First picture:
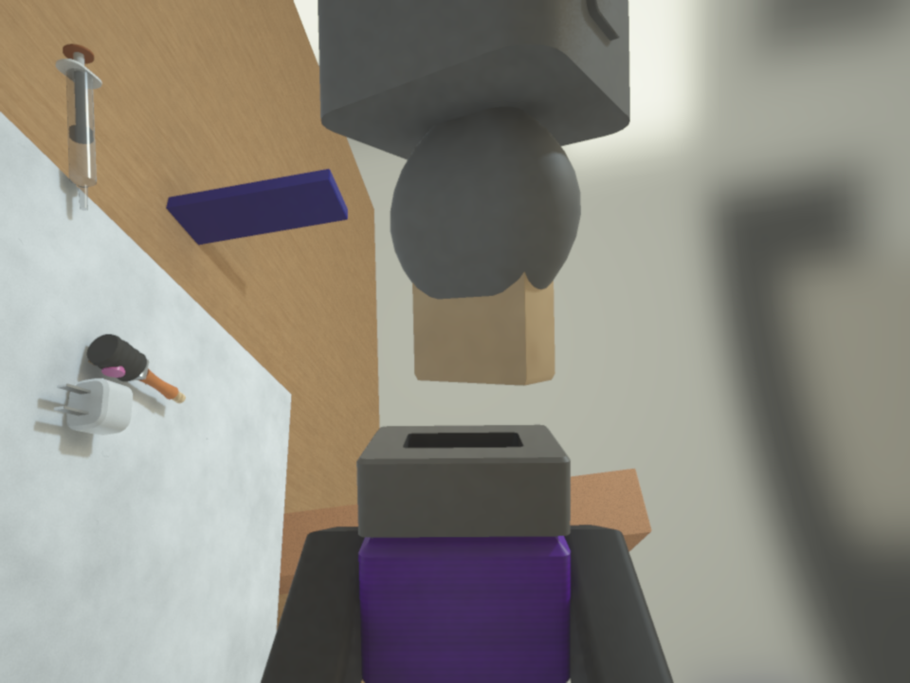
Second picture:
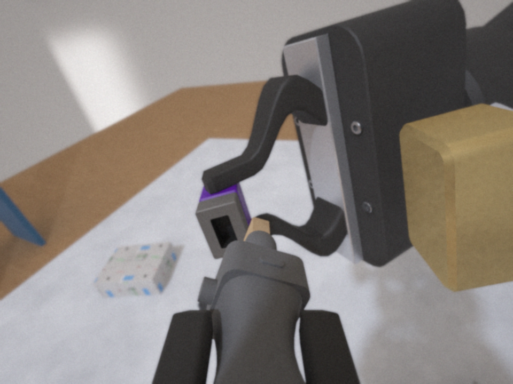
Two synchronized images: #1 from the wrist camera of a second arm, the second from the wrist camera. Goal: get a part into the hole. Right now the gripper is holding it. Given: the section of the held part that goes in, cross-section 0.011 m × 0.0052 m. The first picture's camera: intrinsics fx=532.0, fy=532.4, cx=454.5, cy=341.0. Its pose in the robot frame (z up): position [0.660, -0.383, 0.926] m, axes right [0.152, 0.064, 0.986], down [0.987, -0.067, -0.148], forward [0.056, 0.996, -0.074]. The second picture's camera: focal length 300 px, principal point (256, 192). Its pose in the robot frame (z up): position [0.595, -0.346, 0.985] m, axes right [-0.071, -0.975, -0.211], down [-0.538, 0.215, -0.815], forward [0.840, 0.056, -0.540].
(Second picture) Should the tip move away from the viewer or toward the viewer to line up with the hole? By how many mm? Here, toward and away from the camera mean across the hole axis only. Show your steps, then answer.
The second picture: tip at (255, 232), hole at (224, 232)
The first picture: tip at (483, 380), hole at (463, 439)
Let g be the gap along the axis, d the offset away from the second picture's camera, and s the offset to the right in the second picture
s ≈ 9.9 mm
In the second picture it looks -0.8 mm out along the axis: 0.54 g + 0.84 d - 0.07 s = -0.8
In the first picture it looks 5.0 mm out along the axis: 0.97 g + 0.08 d - 0.23 s = 5.0
Solving: g = 7.9 mm, d = -5.2 mm
Answer: 5.2 mm away

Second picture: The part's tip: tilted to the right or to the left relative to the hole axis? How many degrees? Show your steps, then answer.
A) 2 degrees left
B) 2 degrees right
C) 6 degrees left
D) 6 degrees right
Tip at (255, 232)
30 mm back along its center line: (254, 308)
If it were straight, that would be at (259, 306)
The difference has a component of 4.9 px to the left
At about 4.51 px/mm, that's 4.9 / 4.51 = 1.1 mm
Its back end leans asin(1.1 / 30) = 2° that way, so its tip points to the right
Answer: B

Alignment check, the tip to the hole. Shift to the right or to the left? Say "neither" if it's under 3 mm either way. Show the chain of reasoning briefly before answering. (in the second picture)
Tip at (255, 232), hole at (224, 232)
Gap along the axis ≈ 8.0 mm
Pushed straight in, it lands at (254, 219)
Its miss has a component of 29.2 px to the right
Scale that way ≈ 2.96 px/mm
Offset = 29.2 / 2.96 = 9.9 mm
Answer: left

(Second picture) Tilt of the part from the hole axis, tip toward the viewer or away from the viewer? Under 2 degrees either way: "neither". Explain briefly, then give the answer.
If it were straight, the part would be seen about 33° from end-on
It's seen about 34° from end-on
Its back end leans 34 - 33 = 1° away from the viewer, so its tip points toward the viewer
Answer: neither

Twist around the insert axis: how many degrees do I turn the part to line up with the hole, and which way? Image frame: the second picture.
35°, counterclockwise

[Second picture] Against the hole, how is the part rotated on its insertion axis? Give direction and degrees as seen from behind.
Clockwise 35°

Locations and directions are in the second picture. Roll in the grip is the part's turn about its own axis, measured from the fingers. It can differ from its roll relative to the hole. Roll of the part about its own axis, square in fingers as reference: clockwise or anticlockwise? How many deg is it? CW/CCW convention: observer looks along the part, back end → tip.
19 degrees clockwise
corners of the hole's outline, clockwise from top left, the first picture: (408, 433), (517, 432), (524, 447), (401, 448)
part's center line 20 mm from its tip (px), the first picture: (478, 144)
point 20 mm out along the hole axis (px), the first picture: (460, 251)
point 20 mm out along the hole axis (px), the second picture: (220, 270)
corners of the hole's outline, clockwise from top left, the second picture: (209, 219), (228, 214), (239, 244), (221, 249)
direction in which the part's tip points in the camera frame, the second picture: [0.00, -0.44, 0.90]
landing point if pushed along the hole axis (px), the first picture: (484, 471)

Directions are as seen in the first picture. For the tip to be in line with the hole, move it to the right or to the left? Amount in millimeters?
2.0 mm left

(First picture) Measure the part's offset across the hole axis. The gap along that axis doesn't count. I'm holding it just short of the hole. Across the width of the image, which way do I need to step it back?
To the left.
